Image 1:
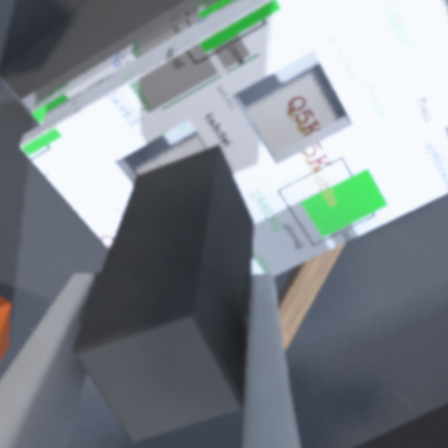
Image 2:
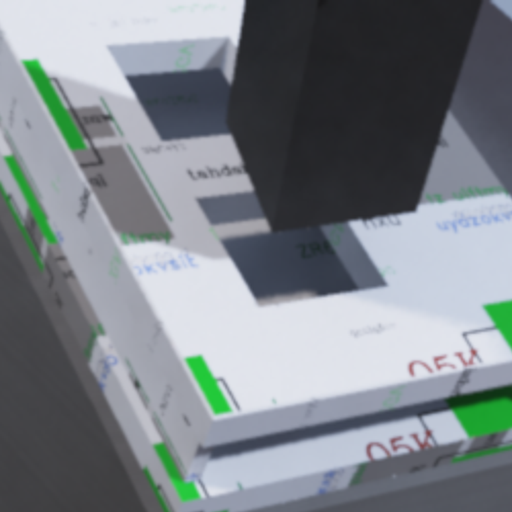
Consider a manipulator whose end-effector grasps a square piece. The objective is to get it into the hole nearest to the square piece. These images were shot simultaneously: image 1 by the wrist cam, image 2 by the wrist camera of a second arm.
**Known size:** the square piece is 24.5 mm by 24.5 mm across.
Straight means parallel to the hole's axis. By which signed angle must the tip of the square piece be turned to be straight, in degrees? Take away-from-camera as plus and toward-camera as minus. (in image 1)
-7°
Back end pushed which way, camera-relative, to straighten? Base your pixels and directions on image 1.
Away from the camera.
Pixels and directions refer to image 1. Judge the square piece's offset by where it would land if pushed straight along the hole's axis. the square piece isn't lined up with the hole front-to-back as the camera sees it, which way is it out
back, away from the camera
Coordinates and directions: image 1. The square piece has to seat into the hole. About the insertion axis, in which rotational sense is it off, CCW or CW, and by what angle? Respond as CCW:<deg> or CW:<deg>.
CW:8
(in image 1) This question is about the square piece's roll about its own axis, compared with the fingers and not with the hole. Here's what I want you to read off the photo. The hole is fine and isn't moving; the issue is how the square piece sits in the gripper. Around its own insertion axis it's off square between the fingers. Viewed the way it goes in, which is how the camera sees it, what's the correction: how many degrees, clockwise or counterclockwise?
22 degrees clockwise
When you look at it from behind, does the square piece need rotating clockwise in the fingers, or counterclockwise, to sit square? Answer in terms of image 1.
clockwise
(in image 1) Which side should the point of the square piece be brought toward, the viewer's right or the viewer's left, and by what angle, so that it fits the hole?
The viewer's left, 5°
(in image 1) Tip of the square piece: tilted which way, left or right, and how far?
5° to the right
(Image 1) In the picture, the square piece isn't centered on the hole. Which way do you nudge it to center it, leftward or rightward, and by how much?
Leftward, 6.0 mm
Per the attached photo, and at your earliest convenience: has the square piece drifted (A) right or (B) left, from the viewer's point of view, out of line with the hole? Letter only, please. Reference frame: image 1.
A
